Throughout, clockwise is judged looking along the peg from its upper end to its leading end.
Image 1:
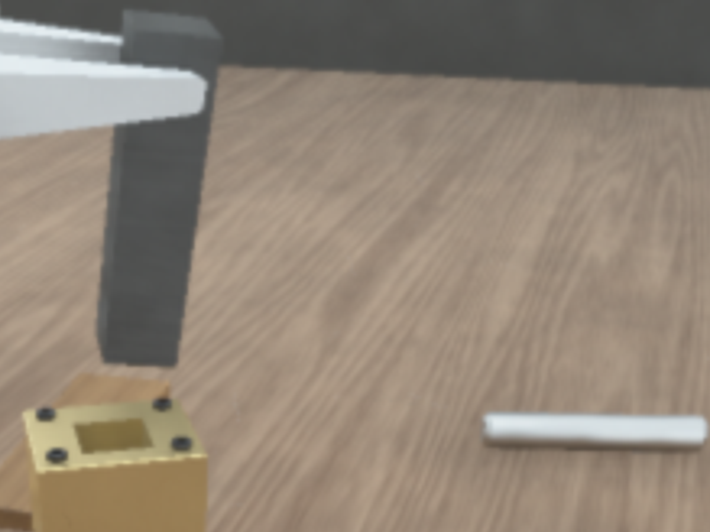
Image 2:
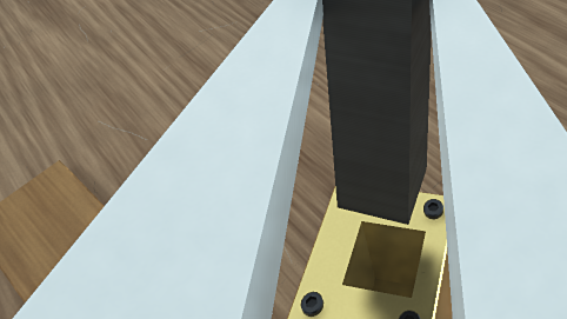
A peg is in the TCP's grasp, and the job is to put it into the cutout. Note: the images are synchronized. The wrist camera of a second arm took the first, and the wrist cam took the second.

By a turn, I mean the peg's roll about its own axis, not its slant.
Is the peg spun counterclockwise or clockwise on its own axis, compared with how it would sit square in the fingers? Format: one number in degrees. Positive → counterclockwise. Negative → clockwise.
-16

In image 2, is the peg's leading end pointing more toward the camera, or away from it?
away

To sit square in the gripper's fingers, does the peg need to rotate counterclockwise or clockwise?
counterclockwise
